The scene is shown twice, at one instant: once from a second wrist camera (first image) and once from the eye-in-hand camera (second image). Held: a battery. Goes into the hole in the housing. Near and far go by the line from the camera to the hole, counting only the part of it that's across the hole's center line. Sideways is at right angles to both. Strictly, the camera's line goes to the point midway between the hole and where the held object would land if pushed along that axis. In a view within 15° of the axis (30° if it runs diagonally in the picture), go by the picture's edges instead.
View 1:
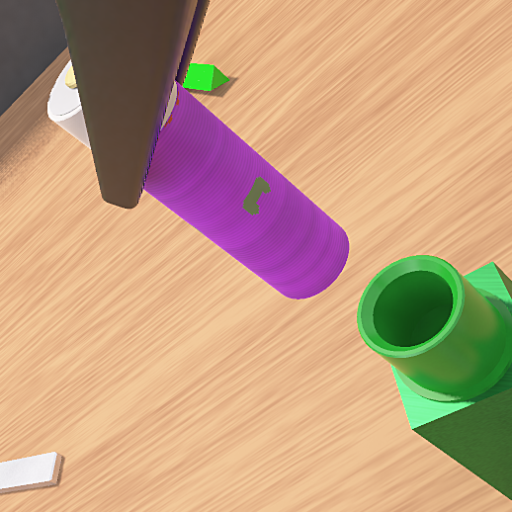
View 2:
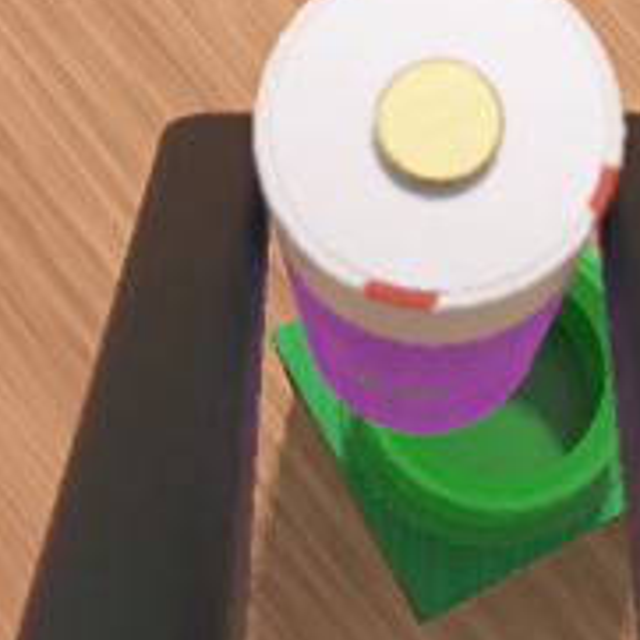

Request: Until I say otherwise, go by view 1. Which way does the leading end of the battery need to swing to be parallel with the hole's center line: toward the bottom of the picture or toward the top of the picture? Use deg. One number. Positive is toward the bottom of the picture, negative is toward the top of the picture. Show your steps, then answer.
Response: Leading end at (310, 260)
30 mm back along its center line: (218, 184)
If it were straight, that would be at (218, 184)
The difference has a component of 0.0 px toward the bottom of the picture
At about 5.38 px/mm, that's 0.0 / 5.38 = 0.0 mm
Its rear end leans asin(0.0 / 30) = 0° that way
Answer: 0

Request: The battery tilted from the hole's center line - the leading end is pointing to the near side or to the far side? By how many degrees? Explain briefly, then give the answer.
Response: Leading end at (310, 260)
30 mm back along its center line: (218, 184)
If it were straight, that would be at (218, 184)
The difference has a component of 0.0 px to the far side
At about 3.05 px/mm, that's 0.0 / 3.05 = 0.0 mm
Its rear end leans asin(0.0 / 30) = 0° that way
Answer: 0 degrees

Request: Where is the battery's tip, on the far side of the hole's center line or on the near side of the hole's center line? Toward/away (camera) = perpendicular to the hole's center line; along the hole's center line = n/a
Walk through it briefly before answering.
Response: Leading end at (310, 260), hole at (407, 304)
Gap along the axis ≈ 35.8 mm
Pushed straight in, it lands at (401, 334)
Its miss has a component of 16.8 px to the near side
Scale that way ≈ 3.58 px/mm
Offset = 16.8 / 3.58 = 4.7 mm
Answer: near side
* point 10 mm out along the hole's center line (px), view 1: (384, 284)
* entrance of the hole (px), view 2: (500, 369)
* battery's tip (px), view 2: (422, 315)
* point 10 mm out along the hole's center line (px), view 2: (505, 356)
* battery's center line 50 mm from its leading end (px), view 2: (433, 186)
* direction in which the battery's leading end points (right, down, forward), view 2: [0.00, 0.17, 0.99]
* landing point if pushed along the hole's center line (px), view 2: (417, 371)
